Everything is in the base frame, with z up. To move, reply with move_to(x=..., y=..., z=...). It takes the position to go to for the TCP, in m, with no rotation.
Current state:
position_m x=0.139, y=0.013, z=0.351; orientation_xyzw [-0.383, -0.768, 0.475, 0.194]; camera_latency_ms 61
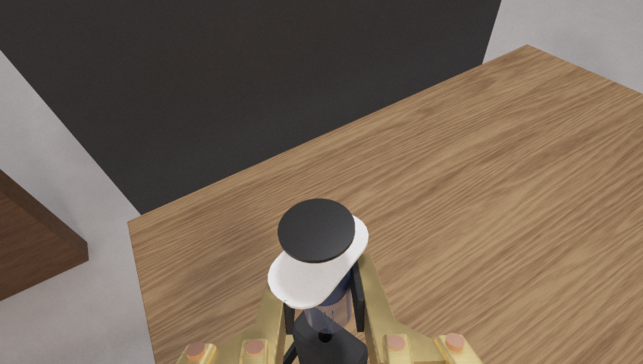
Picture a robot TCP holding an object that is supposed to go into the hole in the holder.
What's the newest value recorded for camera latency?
61 ms
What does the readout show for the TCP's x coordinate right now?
0.139
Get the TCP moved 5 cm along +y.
move_to(x=0.139, y=0.063, z=0.351)
